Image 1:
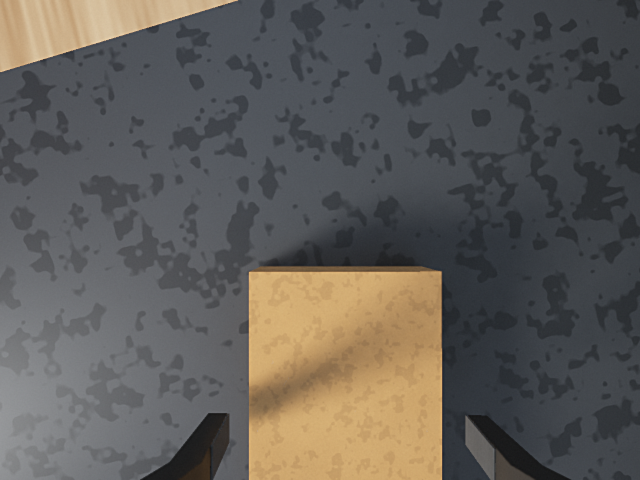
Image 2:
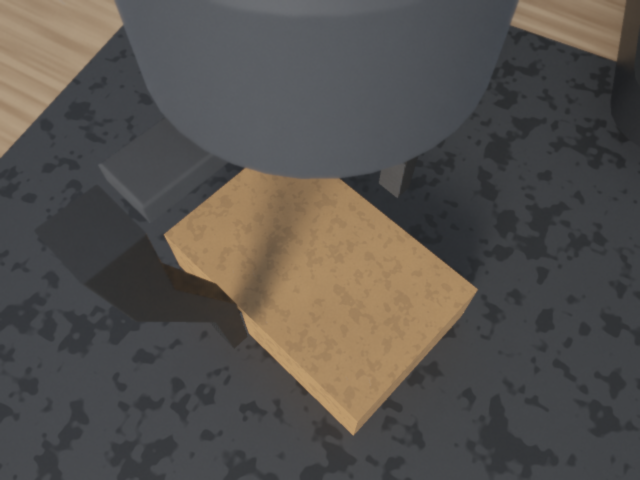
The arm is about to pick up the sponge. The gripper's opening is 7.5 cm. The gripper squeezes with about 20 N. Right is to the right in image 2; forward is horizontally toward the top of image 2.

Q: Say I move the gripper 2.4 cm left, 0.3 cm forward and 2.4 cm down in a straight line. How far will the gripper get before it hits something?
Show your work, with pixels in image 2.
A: Path of the gripper's tip: (318, 254) to (257, 274)
Height above the table: 3.4 cm to 0.9 cm
After 1.3 cm, a finger hits the sponge at (370, 203).
Answer: About 1.3 cm
